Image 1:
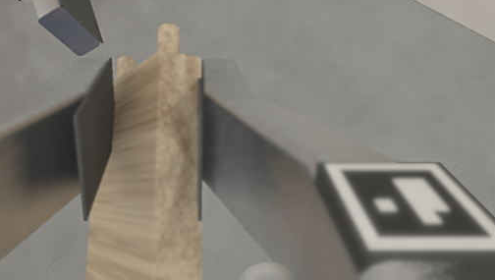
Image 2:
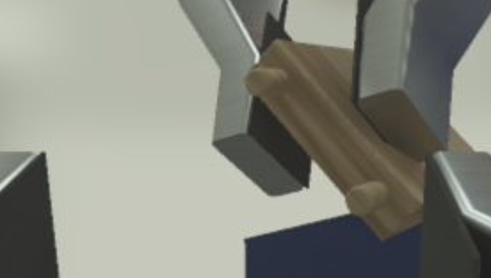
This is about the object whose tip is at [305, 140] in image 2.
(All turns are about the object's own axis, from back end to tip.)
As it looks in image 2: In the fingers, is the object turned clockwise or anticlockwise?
Anticlockwise
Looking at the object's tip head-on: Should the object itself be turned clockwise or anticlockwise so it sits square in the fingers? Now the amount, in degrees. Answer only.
Clockwise, 30°
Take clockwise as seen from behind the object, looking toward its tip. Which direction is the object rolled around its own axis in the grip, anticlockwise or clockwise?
Clockwise
